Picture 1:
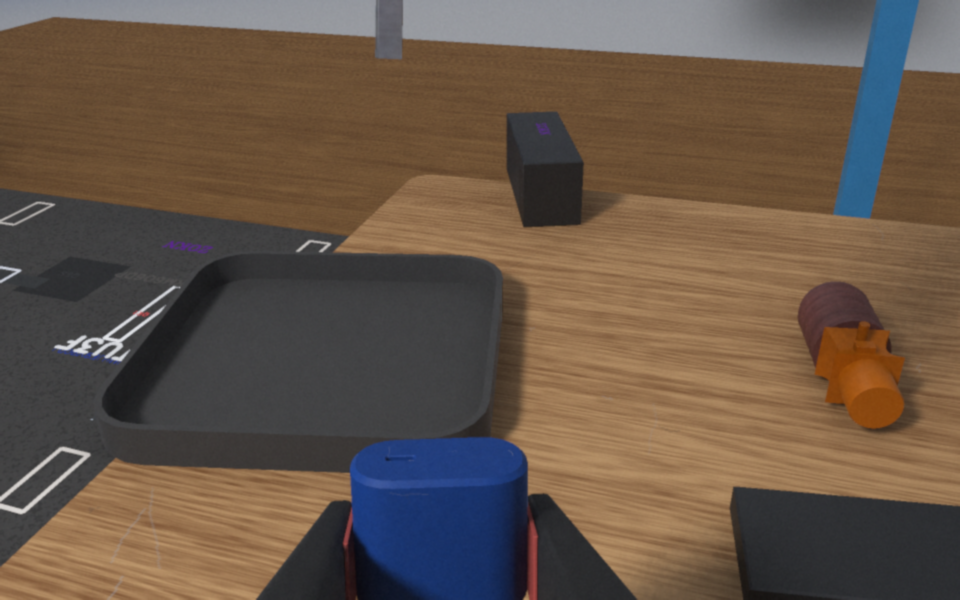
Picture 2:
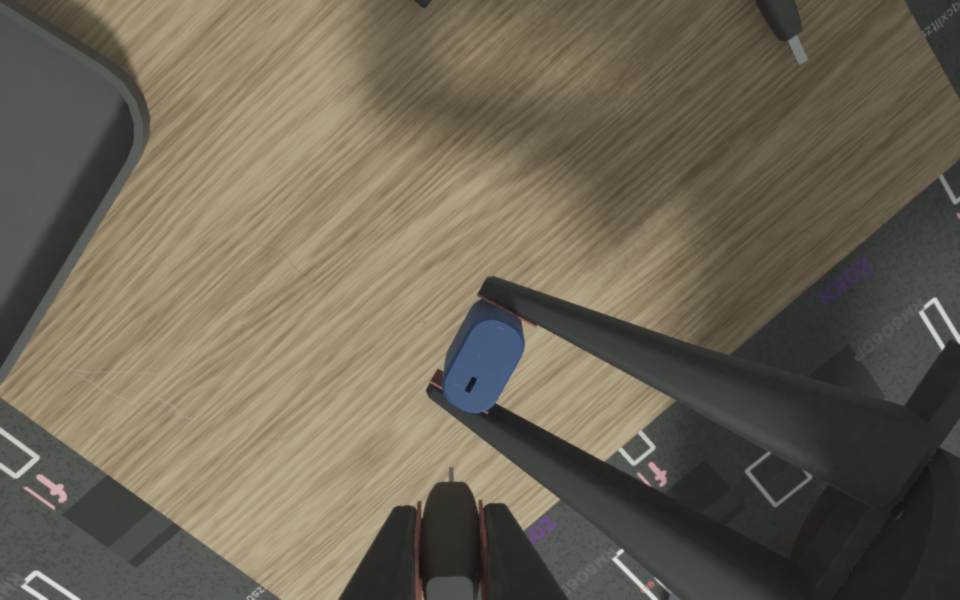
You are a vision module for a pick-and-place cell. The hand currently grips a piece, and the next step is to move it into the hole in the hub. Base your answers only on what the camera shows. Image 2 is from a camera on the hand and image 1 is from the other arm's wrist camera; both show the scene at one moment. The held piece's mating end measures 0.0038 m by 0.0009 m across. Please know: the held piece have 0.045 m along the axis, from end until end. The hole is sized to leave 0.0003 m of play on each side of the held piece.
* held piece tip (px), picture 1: [388, 58]
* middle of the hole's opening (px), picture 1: [400, 457]
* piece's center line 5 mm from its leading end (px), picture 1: [389, 20]
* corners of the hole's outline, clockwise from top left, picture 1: [386, 456], [414, 455], [414, 459], [385, 460]
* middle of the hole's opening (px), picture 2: [470, 384]
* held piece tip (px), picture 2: [451, 475]
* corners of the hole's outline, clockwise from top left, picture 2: [472, 376], [477, 378], [469, 392], [464, 390]
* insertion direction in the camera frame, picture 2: [0.00, -0.23, 0.97]
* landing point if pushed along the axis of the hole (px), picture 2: [459, 378]
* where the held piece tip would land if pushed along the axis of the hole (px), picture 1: [402, 448]
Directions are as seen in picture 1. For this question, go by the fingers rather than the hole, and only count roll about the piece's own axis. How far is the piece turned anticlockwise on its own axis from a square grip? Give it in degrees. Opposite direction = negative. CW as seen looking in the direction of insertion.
0
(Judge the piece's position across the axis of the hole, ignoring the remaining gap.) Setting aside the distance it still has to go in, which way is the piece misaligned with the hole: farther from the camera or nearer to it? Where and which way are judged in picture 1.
Farther
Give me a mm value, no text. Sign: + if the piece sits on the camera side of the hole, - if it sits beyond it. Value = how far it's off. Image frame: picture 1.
-3
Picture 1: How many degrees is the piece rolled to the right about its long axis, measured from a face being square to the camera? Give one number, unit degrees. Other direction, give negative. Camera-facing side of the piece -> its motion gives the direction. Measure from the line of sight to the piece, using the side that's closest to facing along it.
26
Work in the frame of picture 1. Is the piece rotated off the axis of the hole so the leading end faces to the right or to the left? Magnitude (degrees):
left, 3°
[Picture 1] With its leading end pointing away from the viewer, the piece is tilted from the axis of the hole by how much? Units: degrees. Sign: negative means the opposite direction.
1
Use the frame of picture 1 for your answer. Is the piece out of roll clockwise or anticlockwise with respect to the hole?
anticlockwise
